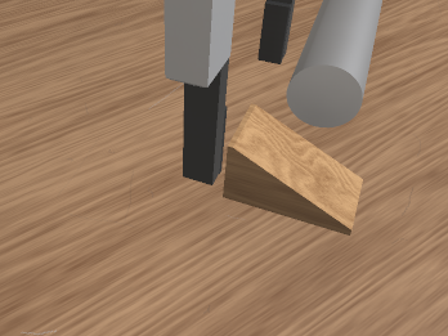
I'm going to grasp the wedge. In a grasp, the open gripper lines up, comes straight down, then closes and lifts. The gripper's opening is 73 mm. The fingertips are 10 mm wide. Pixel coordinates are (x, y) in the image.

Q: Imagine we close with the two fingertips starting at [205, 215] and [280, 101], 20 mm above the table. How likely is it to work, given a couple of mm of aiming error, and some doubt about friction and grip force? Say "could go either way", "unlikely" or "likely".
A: likely
